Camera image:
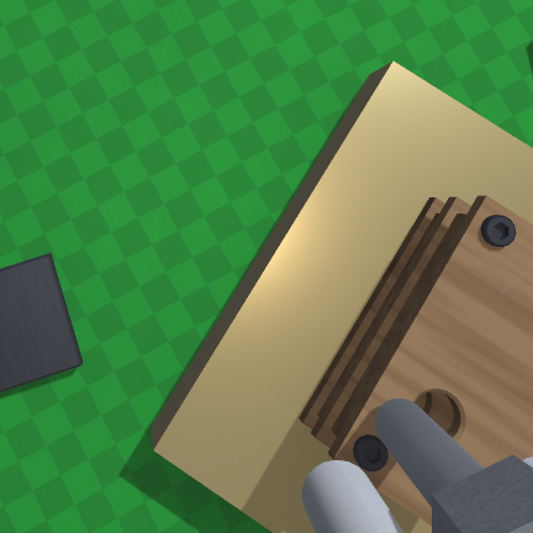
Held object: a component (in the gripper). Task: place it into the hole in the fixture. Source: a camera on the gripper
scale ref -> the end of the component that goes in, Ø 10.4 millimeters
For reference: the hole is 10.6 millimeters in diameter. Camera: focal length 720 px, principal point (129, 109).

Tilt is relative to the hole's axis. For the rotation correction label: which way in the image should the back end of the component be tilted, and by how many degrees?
Right, 6°
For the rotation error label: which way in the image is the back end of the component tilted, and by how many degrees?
Left, 6°
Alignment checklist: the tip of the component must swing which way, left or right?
left
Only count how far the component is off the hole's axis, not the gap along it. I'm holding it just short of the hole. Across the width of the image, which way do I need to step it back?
To the right.
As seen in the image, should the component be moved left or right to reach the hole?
Right
